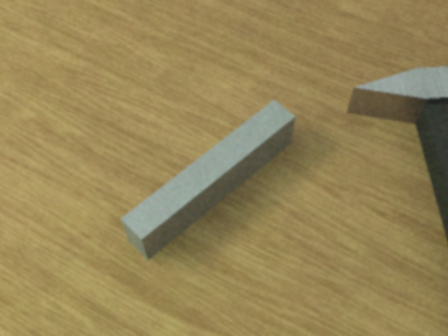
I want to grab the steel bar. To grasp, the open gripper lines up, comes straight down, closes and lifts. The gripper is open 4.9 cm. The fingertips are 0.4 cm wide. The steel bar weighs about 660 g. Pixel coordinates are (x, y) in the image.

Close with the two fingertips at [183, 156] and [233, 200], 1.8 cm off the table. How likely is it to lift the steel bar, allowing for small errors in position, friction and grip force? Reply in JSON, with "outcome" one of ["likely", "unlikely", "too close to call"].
{"outcome": "likely"}
